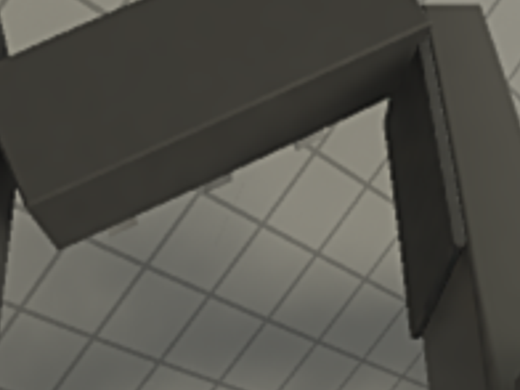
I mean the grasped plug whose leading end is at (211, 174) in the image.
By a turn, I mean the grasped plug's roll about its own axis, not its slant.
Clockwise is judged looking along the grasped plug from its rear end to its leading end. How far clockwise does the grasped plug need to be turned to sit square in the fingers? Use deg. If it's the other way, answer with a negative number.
25
